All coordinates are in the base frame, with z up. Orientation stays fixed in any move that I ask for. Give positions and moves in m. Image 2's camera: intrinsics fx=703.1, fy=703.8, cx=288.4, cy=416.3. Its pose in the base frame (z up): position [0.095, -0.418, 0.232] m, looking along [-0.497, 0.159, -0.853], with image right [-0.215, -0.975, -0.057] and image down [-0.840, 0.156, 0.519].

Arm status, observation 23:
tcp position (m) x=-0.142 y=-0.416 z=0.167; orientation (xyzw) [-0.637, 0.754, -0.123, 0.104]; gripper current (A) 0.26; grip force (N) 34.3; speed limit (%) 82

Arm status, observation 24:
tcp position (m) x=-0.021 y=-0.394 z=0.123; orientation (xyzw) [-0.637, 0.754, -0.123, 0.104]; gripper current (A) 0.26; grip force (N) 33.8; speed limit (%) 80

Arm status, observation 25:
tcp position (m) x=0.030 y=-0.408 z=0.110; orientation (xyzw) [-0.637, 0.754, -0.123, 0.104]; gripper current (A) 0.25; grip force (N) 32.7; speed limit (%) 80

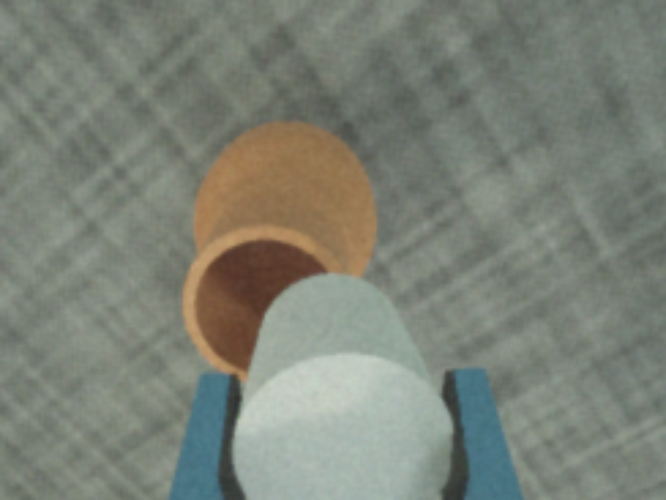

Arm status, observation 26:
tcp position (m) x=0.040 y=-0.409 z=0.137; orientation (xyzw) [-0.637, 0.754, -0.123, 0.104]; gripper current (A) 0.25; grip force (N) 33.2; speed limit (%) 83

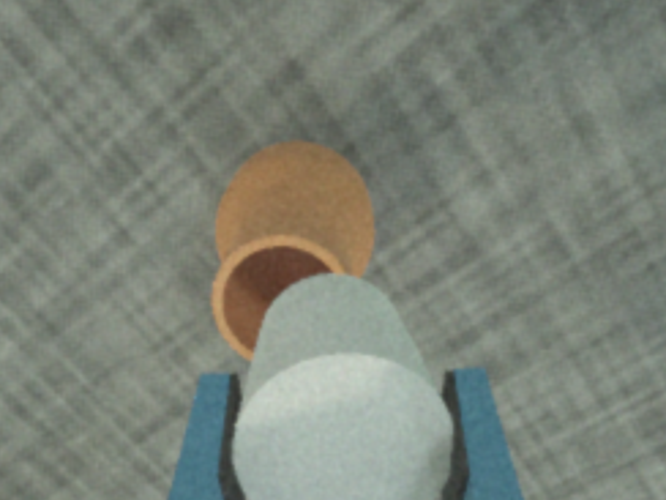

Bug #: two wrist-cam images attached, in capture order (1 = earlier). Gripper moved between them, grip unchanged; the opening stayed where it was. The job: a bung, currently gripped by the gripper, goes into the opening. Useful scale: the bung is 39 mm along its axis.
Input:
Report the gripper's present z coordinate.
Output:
0.137 m
